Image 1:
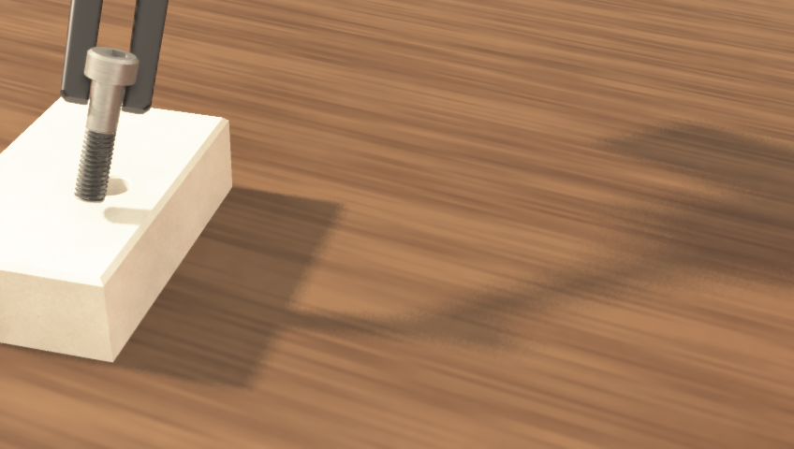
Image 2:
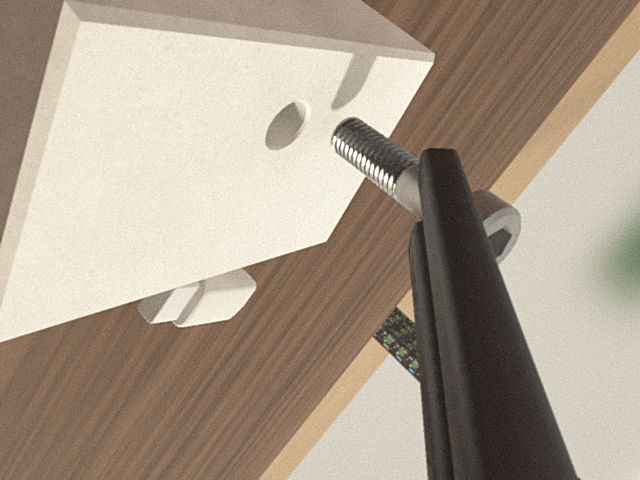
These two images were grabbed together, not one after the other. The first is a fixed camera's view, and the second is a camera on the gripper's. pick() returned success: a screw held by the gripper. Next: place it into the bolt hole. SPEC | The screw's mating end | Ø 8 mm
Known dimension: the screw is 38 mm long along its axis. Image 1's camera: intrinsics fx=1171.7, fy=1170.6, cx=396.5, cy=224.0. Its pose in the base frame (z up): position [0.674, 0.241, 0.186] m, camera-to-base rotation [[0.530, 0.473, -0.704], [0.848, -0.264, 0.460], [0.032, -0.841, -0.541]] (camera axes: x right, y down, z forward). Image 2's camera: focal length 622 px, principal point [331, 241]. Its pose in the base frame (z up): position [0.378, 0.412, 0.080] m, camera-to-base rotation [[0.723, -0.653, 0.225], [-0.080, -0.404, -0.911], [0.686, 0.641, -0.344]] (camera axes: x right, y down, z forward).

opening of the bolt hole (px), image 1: [112, 185]
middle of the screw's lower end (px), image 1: [89, 198]
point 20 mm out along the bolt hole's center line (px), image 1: [104, 118]
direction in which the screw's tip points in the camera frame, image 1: [-0.24, 0.92, 0.32]
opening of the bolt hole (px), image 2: [288, 125]
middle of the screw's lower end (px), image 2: [346, 134]
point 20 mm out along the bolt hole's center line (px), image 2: [369, 196]
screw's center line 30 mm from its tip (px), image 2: [457, 217]
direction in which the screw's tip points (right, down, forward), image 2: [-0.57, -0.54, 0.62]
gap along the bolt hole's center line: 4 mm
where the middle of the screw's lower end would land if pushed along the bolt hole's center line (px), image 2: [332, 122]
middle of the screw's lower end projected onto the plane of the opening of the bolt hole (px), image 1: [91, 211]

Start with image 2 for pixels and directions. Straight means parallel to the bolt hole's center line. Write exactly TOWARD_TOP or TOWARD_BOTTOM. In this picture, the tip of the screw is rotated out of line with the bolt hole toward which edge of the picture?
TOWARD_BOTTOM

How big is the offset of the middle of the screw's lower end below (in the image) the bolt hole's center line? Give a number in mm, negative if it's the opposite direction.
-6

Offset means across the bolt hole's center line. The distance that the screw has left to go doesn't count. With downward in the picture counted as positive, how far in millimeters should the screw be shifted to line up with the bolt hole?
+6 mm

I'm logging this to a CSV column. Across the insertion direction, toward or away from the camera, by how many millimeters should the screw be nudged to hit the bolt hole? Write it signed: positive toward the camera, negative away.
12

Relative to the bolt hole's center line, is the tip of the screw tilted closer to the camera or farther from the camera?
farther
